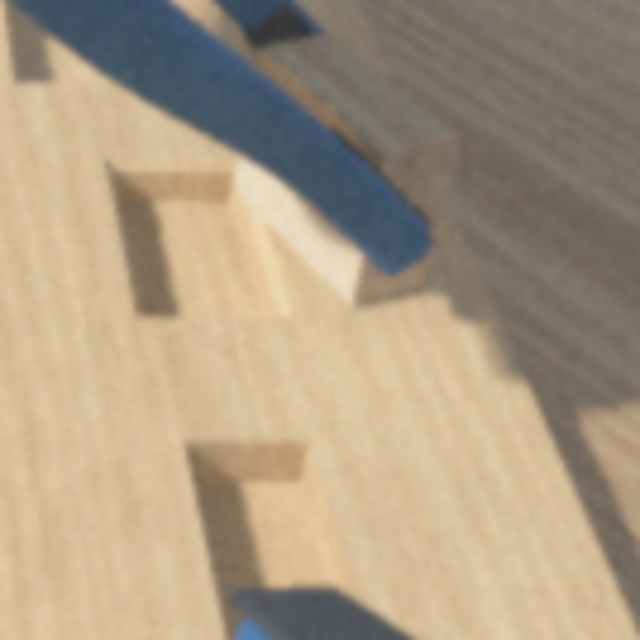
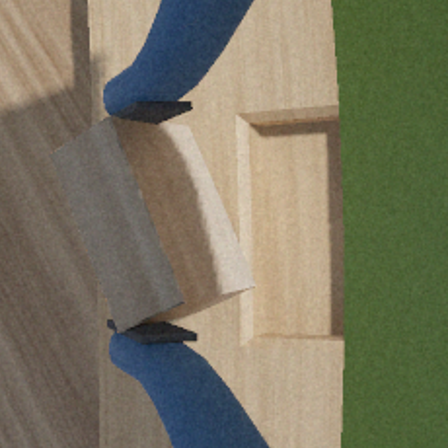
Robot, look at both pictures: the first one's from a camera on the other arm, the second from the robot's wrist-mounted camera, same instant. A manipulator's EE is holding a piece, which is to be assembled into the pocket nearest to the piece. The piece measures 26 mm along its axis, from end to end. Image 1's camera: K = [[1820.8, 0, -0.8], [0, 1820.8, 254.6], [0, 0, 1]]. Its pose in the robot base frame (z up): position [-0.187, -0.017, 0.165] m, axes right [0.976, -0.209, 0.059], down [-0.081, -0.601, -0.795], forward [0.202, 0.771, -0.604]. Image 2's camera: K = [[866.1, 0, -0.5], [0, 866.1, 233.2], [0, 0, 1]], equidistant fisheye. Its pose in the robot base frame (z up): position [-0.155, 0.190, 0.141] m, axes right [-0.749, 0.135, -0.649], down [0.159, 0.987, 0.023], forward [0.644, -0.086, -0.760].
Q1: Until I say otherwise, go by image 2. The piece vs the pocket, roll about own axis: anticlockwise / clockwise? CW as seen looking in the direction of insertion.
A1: Anticlockwise
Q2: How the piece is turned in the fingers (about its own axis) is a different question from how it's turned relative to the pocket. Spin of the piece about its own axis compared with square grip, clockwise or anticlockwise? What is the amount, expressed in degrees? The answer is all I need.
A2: Anticlockwise, 23°
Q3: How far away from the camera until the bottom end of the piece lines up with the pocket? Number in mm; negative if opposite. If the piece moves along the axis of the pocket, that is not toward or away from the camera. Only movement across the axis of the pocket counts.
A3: -19.3
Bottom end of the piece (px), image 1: (326, 239)
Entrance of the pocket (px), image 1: (193, 232)
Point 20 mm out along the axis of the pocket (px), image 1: (211, 117)
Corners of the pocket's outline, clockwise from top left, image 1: (115, 162), (235, 163), (279, 310), (146, 310)
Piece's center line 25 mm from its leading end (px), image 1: (355, 92)
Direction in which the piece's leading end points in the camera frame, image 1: [-0.06, 0.81, 0.59]
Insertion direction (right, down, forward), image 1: [-0.06, 0.79, 0.60]
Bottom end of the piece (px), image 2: (194, 219)
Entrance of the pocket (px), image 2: (300, 229)
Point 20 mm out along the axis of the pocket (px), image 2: (250, 231)
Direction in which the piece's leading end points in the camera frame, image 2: [0.65, -0.04, 0.76]
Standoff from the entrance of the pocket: 0.5 mm
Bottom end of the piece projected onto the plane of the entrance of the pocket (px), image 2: (195, 219)
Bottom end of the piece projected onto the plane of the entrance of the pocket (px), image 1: (325, 241)
